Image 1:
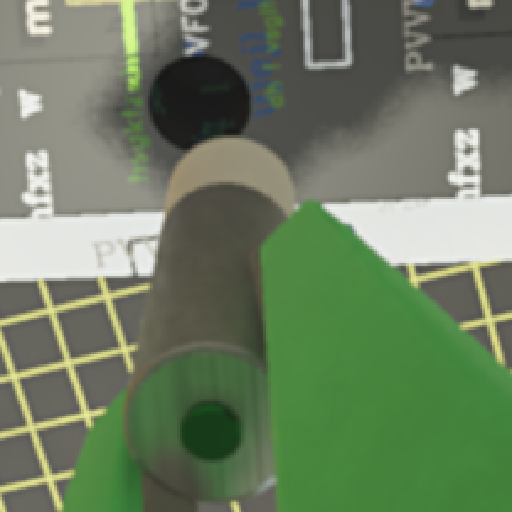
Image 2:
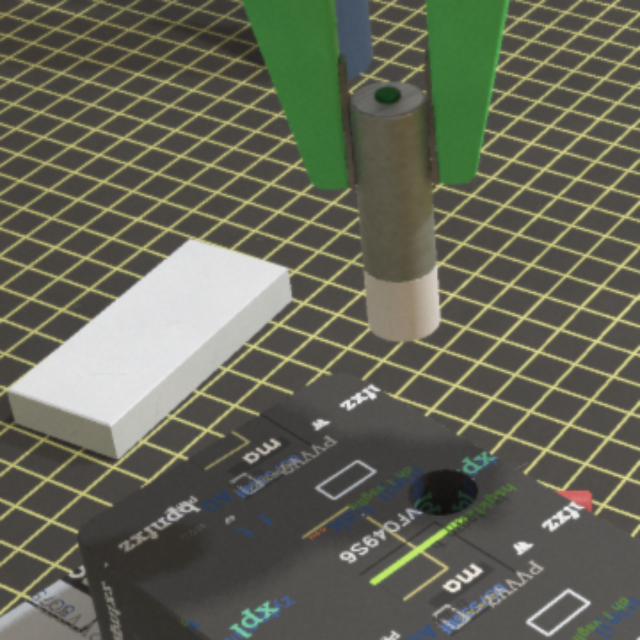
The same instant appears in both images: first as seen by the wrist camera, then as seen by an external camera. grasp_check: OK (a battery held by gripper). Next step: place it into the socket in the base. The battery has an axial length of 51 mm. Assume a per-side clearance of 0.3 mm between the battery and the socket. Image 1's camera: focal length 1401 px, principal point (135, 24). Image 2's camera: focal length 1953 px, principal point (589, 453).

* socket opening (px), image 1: (199, 104)
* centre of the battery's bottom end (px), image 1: (231, 196)
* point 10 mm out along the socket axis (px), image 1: (195, 124)
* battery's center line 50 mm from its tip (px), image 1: (211, 427)
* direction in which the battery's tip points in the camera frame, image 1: [0.10, -0.25, 0.96]
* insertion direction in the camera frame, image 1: [0.10, -0.22, 0.97]
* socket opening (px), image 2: (442, 492)
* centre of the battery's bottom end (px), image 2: (404, 322)
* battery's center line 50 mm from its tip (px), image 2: (387, 98)
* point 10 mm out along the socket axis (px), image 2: (439, 456)
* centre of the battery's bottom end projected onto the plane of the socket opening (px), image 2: (420, 482)
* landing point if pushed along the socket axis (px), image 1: (240, 95)

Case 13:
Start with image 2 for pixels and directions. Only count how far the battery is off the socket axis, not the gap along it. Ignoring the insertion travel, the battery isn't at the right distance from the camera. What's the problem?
It's too far from the camera.

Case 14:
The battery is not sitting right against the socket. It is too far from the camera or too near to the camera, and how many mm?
Too far from the camera, by 3.8 mm.

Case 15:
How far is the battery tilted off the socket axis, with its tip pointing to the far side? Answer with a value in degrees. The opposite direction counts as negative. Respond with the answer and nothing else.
-1

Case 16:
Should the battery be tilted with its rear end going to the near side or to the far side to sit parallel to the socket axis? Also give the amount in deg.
near side, 1°

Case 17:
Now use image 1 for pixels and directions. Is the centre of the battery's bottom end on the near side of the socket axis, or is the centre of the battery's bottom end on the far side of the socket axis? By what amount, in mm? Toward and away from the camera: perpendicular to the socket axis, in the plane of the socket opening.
near side, 2.2 mm
